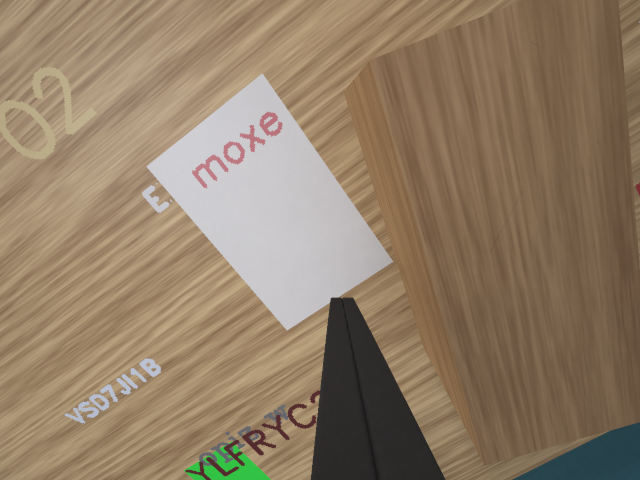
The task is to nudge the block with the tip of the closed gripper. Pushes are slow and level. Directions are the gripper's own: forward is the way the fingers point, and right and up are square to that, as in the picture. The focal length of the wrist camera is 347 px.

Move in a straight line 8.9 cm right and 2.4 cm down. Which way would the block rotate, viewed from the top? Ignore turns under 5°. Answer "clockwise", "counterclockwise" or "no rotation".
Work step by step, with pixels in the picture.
The push goes from (341, 310) to (568, 362).
In the picture, it goes mostly right.
The center of mass is at (478, 235). Projected to the push's height, it's at (507, 253).
The push's line passes below the center of mass.
Pushing right, below the center of mass, turns it counterclockwise.
Answer: counterclockwise

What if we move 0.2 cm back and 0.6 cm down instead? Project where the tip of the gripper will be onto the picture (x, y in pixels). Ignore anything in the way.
(341, 327)

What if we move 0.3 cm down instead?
(341, 318)
